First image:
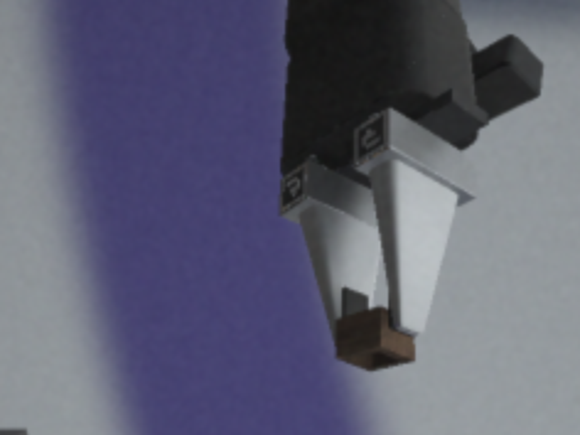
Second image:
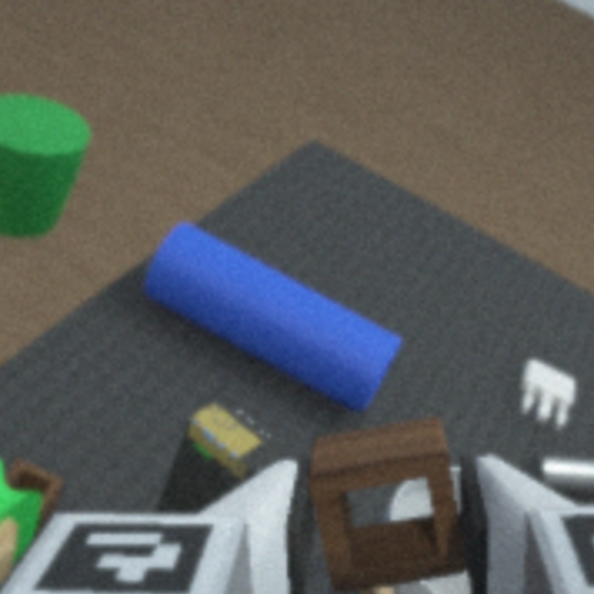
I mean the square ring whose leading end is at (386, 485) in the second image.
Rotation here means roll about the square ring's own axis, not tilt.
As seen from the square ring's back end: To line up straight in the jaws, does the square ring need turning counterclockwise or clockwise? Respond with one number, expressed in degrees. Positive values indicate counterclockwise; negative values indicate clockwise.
-9
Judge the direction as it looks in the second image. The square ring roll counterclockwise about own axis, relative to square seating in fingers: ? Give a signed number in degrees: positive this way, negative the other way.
9
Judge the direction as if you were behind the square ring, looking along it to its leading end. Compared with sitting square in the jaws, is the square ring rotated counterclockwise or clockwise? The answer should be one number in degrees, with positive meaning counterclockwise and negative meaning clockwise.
9
